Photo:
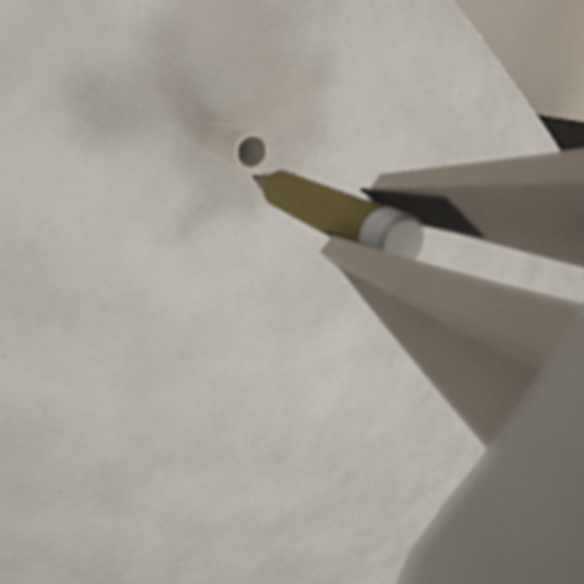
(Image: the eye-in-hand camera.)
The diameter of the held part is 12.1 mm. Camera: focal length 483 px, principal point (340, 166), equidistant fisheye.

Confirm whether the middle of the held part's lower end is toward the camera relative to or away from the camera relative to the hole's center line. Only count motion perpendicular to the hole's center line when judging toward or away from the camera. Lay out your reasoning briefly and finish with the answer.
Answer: Leading end at (253, 176), hole at (251, 151)
Gap along the axis ≈ 20.3 mm
Pushed straight in, it lands at (231, 166)
Its miss has a component of 13.8 px toward the camera
Scale that way ≈ 2.19 px/mm
Offset = 13.8 / 2.19 = 6.3 mm
Answer: toward
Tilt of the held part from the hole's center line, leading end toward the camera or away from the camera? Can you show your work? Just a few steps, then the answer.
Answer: Leading end at (253, 176)
50 mm back along its center line: (317, 205)
If it were straight, that would be at (334, 212)
The difference has a component of 18.1 px toward the camera
At about 2.83 px/mm, that's 18.1 / 2.83 = 6.4 mm
Its tail end leans asin(6.4 / 50) = 7° that way, so its leading end points away from the camera
Answer: away
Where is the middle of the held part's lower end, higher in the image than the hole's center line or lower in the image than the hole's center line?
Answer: lower
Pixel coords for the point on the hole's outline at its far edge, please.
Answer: (264, 157)
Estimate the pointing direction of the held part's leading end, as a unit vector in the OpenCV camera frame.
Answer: [-0.50, -0.14, 0.85]
